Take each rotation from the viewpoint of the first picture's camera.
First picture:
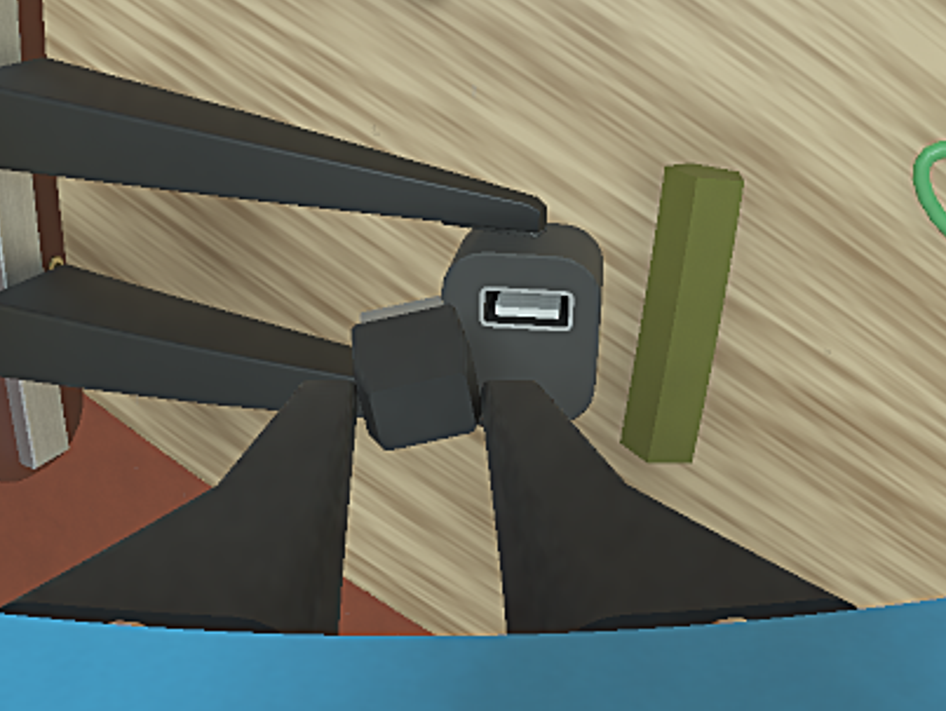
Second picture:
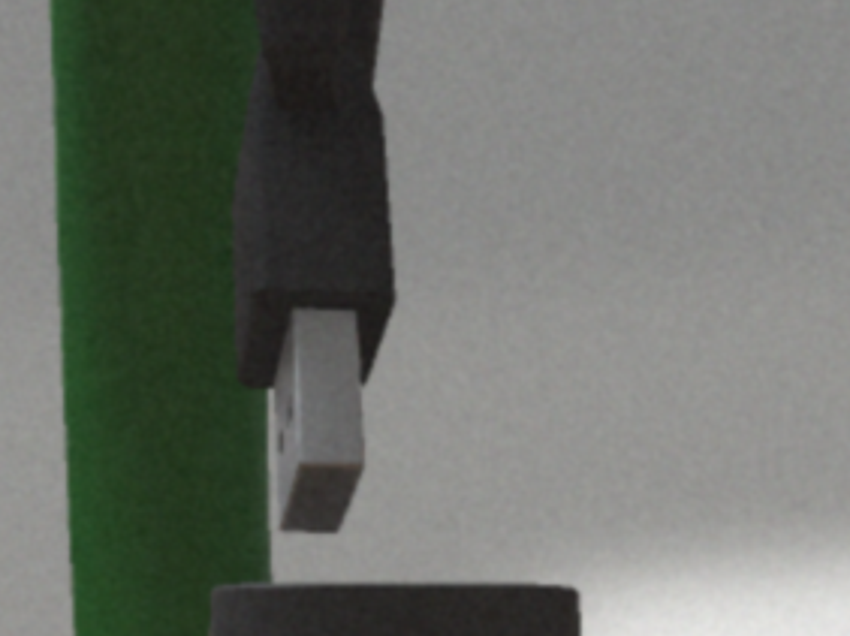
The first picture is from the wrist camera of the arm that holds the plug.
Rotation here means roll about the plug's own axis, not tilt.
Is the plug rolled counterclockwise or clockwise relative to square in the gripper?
Counterclockwise
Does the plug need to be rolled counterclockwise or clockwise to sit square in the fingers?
Clockwise
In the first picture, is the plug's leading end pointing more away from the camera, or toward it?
Away
